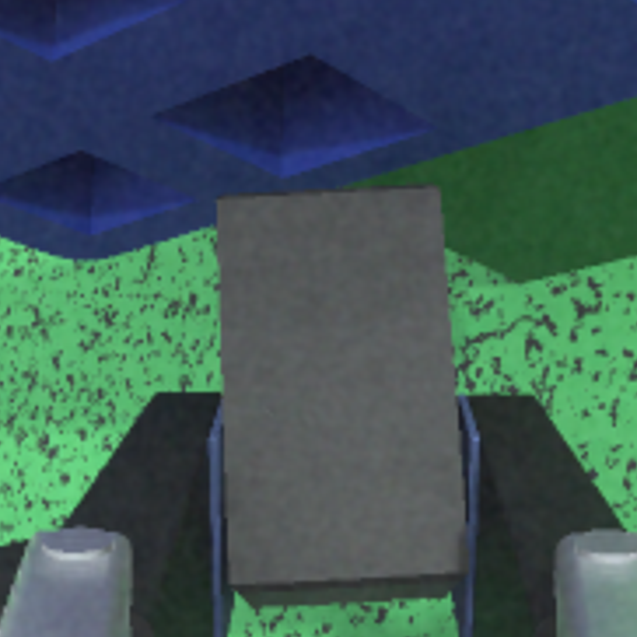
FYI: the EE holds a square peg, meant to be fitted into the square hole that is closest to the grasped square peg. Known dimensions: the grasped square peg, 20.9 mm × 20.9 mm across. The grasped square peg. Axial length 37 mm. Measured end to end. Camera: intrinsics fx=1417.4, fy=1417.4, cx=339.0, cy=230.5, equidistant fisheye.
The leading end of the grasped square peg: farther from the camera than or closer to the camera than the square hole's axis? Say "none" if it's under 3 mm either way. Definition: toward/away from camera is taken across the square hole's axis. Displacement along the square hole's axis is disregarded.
none
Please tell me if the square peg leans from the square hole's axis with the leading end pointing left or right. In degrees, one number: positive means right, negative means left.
-3
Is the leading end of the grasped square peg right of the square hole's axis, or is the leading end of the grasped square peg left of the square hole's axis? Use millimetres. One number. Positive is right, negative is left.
3
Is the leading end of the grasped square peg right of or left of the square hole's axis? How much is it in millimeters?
3 mm right
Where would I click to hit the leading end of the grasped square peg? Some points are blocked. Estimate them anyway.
[328, 223]
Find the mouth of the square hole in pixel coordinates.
[295, 121]
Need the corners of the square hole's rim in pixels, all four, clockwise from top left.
[149, 116], [310, 54], [438, 128], [282, 178]
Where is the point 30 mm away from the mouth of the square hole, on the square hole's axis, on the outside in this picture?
[295, 408]
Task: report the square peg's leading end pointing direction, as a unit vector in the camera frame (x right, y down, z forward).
[-0.05, -0.94, 0.33]
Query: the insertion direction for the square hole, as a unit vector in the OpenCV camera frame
[-0.01, -0.94, 0.35]
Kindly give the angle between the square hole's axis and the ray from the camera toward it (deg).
65
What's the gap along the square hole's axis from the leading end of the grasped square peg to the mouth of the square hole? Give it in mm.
11 mm
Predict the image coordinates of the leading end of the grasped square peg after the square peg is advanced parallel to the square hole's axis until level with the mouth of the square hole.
[327, 126]
